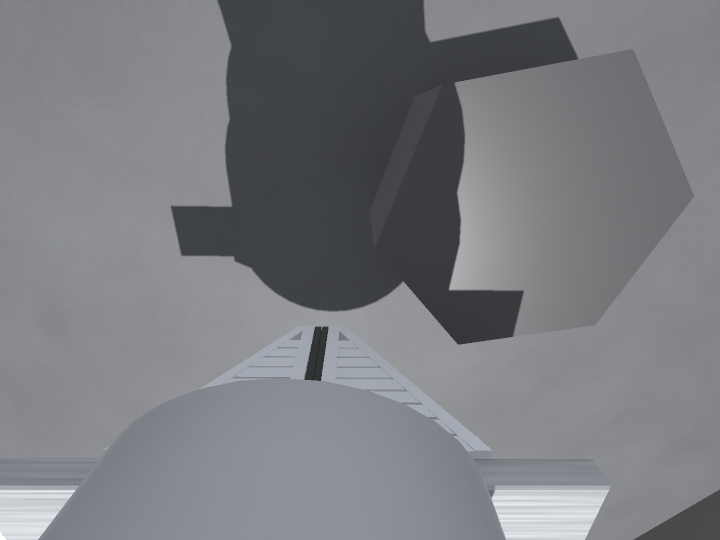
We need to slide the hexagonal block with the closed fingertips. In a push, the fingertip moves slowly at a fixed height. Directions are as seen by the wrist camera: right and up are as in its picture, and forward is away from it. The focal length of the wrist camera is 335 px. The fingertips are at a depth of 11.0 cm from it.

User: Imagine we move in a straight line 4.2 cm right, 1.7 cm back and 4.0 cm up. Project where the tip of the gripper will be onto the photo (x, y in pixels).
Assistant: [468, 219]

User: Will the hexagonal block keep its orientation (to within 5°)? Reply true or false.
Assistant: false
